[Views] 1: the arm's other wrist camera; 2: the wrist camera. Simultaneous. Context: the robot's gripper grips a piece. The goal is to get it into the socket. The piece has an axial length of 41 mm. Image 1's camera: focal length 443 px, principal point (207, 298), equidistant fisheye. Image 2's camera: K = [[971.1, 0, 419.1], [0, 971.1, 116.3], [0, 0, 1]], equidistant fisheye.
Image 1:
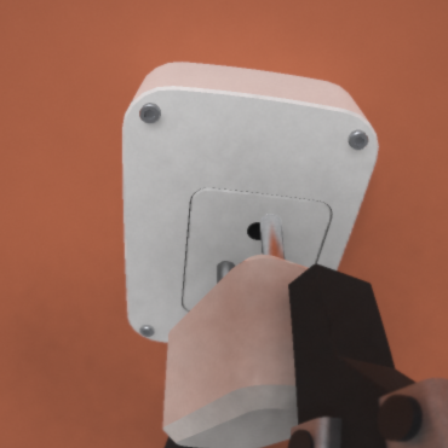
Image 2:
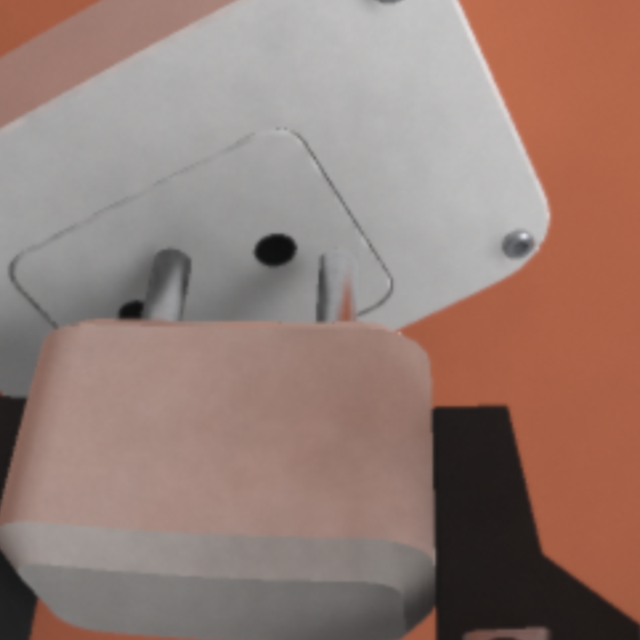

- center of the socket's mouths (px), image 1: (251, 263)
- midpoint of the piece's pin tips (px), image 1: (246, 243)
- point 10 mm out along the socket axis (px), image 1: (252, 293)
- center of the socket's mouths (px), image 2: (205, 283)
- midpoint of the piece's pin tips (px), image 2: (255, 258)
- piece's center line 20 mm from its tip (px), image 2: (236, 410)
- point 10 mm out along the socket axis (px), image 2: (211, 344)
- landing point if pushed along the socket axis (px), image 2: (253, 243)
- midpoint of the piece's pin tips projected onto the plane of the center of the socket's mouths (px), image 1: (246, 236)
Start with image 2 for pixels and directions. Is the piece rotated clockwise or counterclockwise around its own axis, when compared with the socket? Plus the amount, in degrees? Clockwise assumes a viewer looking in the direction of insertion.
21.2 degrees clockwise
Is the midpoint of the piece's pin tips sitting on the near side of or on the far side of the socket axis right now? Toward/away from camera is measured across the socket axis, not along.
near side
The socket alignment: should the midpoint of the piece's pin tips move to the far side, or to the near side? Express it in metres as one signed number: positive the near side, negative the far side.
-0.005
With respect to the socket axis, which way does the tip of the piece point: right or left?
right
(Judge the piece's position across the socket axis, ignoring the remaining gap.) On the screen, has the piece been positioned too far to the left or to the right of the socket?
It has been positioned too far to the right.
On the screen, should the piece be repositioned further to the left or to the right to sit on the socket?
It should be repositioned further to the left.
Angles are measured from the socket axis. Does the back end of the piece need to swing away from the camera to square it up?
No
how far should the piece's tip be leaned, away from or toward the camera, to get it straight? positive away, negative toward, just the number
+8.3°
